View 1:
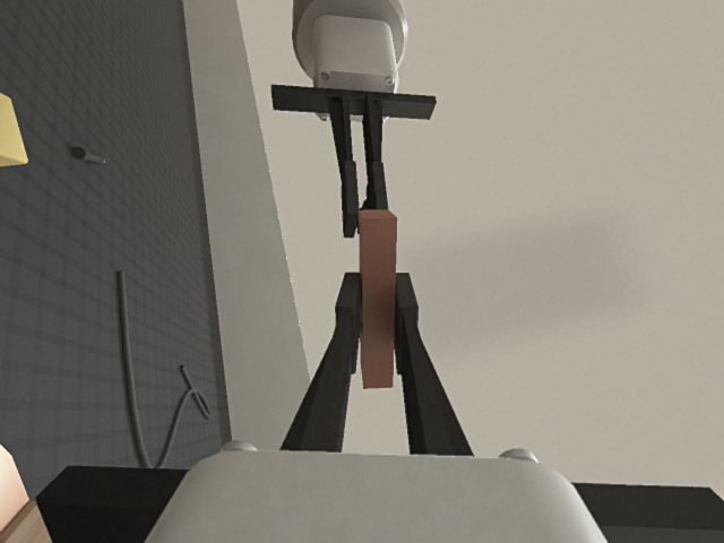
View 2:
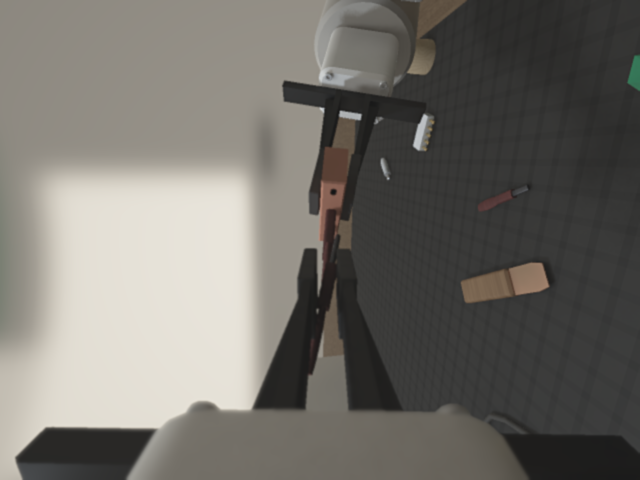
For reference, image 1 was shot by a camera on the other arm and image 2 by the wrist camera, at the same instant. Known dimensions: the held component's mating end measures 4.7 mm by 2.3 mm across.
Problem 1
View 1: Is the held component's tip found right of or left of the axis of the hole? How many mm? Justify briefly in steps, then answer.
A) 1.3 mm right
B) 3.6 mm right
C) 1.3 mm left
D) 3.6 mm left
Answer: Leading end at (359, 229), hole at (372, 228)
Gap along the axis ≈ 19.9 mm
Pushed straight in, it lands at (362, 240)
Its miss has a component of 9.9 px left
Scale that way ≈ 2.73 px/mm
Offset = 9.9 / 2.73 = 3.6 mm
Answer: D
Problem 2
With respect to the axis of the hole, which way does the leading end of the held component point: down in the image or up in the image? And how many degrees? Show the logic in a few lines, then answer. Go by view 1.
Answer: Leading end at (359, 229)
50 mm back along its center line: (365, 207)
If it were straight, that would be at (354, 212)
The difference has a component of 5.7 px up in the image
At about 1.8 px/mm, that's 5.7 / 1.8 = 3.2 mm
Its rear end leans asin(3.2 / 50) = 4° that way, so its leading end points down in the image
Answer: 4 degrees down
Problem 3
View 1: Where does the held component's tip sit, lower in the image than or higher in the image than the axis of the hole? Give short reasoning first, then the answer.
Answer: Leading end at (359, 229), hole at (372, 228)
Gap along the axis ≈ 19.9 mm
Pushed straight in, it lands at (362, 240)
Its miss has a component of 11.2 px down in the image
Scale that way ≈ 2.7 px/mm
Offset = 11.2 / 2.7 = 4.1 mm
Answer: lower
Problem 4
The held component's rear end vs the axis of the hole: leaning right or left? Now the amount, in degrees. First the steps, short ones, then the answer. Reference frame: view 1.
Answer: Leading end at (359, 229)
50 mm back along its center line: (365, 207)
If it were straight, that would be at (354, 212)
The difference has a component of 11.2 px right
At about 1.78 px/mm, that's 11.2 / 1.78 = 6.3 mm
Its rear end leans asin(6.3 / 50) = 7° that way, so its leading end points left
Answer: 7 degrees right
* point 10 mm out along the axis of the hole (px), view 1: (370, 223)
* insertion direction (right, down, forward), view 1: [0.06, 0.31, -0.95]
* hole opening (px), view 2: (333, 192)
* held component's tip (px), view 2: (338, 236)
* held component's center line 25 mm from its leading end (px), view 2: (326, 290)
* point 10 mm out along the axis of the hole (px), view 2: (331, 211)
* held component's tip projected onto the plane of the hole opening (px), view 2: (340, 197)
